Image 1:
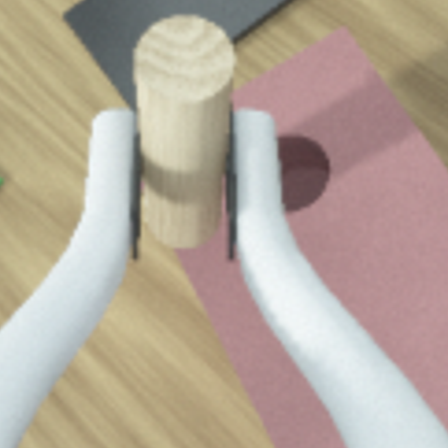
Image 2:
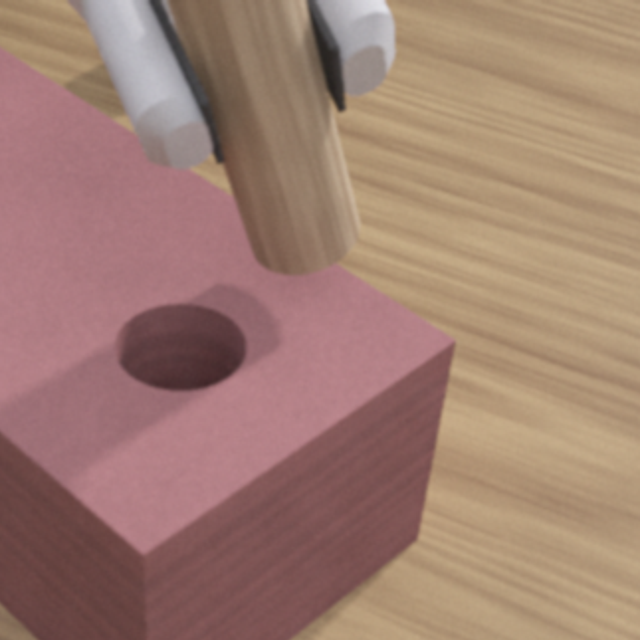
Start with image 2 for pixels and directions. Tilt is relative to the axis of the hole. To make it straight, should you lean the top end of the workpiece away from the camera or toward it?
away
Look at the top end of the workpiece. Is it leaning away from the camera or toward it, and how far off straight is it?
Toward the camera, 6 degrees
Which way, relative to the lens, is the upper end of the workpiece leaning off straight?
Toward the lens
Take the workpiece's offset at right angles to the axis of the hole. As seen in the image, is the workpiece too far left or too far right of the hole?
Too far right
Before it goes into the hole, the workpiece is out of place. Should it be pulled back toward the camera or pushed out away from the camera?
Pulled back
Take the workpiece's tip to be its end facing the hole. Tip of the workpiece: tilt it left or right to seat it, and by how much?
Left by 16°
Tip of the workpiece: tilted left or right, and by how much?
Right by 16°
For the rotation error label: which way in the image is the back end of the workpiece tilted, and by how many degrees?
Left, 16°
